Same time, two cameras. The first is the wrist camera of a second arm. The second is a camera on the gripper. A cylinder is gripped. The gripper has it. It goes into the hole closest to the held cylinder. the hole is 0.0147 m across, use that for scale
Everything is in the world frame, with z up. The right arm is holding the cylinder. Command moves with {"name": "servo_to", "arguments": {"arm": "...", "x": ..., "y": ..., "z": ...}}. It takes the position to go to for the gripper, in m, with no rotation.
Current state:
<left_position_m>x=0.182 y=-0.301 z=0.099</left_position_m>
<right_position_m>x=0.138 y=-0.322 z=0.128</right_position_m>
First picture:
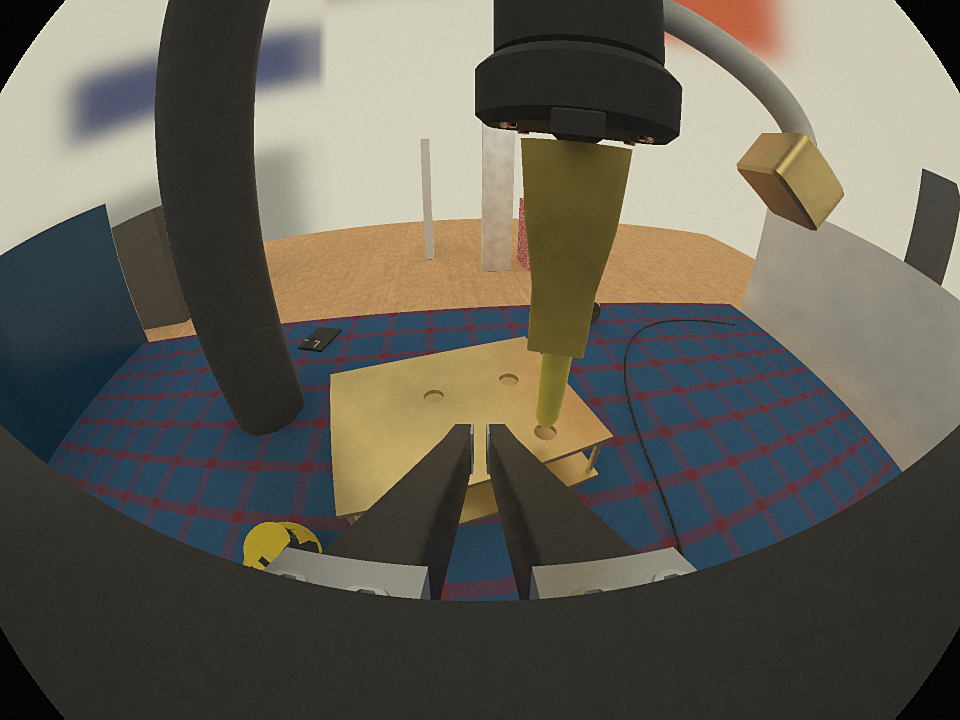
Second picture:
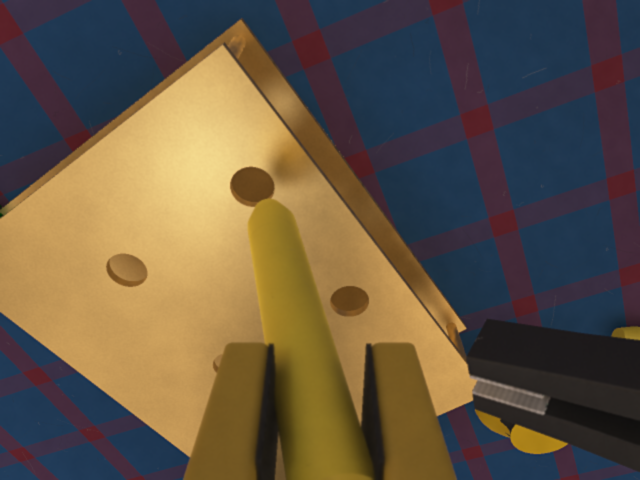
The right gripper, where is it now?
x=0.138 y=-0.322 z=0.128

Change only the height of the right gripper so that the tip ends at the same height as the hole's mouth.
{"name": "servo_to", "arguments": {"arm": "right", "x": 0.138, "y": -0.322, "z": 0.113}}
